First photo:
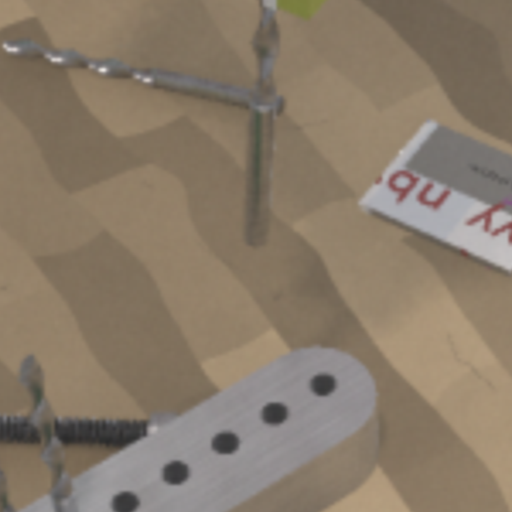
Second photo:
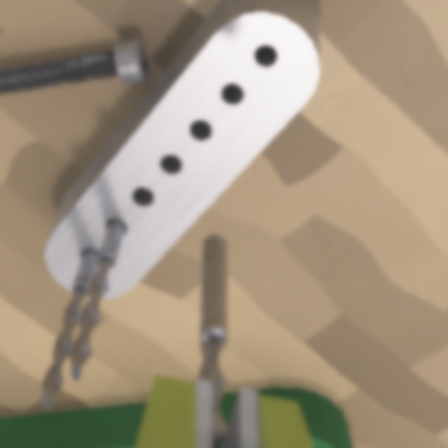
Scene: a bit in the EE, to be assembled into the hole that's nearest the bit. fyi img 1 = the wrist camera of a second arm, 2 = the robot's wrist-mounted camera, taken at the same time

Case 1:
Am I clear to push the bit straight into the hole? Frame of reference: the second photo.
No. Tilt the bit's back end 4 degrees left and 7 degrees farther from the camera, pivoting on its leading end. Move the bit 1.0 mm left and 1.3 mm closer to the camera. Then guide it straight in.
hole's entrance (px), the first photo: (274, 413)
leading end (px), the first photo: (255, 239)
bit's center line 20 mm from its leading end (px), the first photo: (261, 133)
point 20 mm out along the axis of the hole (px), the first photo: (265, 336)
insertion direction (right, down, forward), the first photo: [0.06, 0.57, 0.82]
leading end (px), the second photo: (214, 244)
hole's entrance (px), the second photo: (232, 94)
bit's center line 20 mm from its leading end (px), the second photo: (213, 317)
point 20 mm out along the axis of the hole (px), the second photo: (223, 151)
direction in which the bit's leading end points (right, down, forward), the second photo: [-0.04, -0.61, 0.79]
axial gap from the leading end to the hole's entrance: 44.1 mm
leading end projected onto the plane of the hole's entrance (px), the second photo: (236, 101)
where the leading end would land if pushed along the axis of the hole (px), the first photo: (276, 421)
